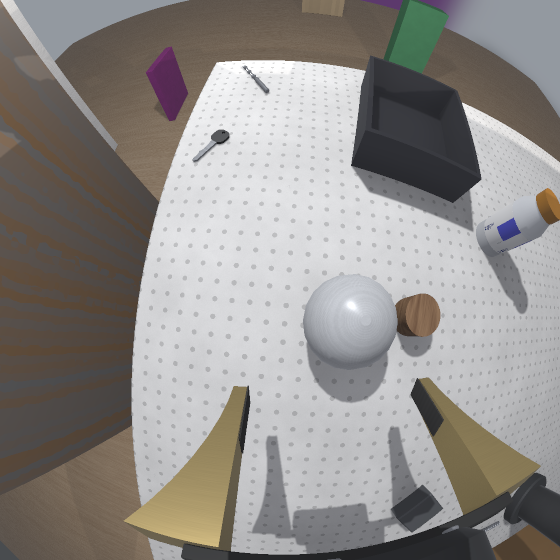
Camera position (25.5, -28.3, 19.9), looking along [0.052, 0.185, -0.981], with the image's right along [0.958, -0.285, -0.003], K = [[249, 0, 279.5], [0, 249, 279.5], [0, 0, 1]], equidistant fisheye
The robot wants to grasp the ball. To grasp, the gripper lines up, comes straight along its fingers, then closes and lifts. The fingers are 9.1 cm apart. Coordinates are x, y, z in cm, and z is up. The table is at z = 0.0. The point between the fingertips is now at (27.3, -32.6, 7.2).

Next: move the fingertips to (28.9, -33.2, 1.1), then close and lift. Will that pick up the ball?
No.

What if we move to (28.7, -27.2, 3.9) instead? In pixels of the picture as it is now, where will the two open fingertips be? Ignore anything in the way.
(253, 295) and (387, 296)

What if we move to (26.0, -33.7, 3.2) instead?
(244, 398) and (374, 395)

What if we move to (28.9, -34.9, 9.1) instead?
(295, 439) and (460, 415)
